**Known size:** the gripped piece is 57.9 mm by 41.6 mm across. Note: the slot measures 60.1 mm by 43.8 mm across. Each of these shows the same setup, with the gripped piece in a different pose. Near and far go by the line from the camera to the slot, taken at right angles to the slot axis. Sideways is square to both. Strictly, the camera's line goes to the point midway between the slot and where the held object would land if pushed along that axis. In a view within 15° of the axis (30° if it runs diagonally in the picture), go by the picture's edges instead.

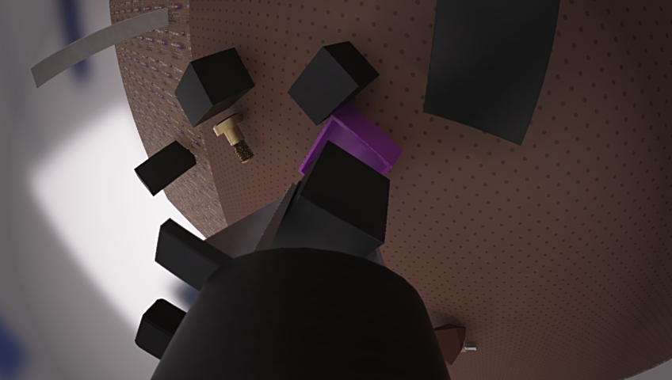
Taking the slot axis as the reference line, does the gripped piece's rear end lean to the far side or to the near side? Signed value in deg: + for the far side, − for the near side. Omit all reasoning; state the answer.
-11
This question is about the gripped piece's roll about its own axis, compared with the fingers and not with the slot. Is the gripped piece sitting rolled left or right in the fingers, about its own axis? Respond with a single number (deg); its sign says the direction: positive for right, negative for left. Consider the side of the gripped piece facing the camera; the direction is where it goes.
0
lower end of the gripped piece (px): [334, 190]

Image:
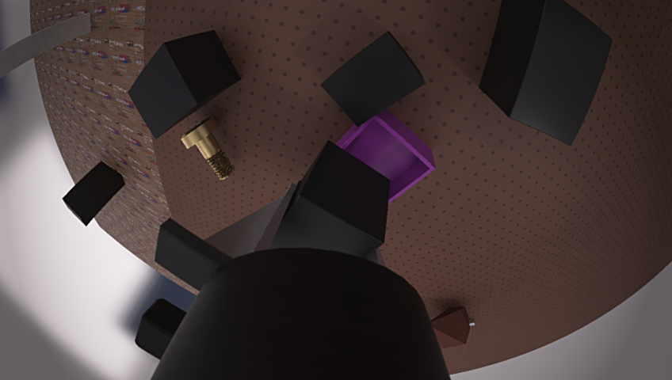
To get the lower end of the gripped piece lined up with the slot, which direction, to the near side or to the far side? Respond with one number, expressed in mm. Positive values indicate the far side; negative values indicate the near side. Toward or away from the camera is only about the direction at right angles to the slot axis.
-13.3
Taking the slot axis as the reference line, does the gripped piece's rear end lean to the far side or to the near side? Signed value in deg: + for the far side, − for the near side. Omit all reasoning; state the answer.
0
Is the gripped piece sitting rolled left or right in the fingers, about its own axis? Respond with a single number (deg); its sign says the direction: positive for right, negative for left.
0
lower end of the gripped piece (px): [334, 190]

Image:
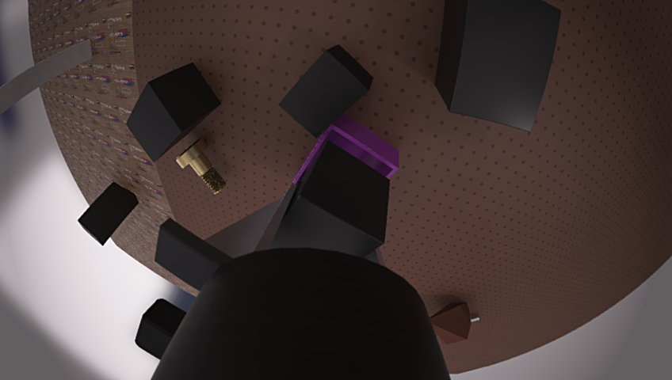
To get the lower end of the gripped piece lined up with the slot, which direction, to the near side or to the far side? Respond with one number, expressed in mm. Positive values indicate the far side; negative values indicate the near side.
0.0
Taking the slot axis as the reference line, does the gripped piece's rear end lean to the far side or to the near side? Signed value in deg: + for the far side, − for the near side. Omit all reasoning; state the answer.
0
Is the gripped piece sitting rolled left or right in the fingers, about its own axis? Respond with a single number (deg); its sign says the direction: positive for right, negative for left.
0
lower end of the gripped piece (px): [334, 190]
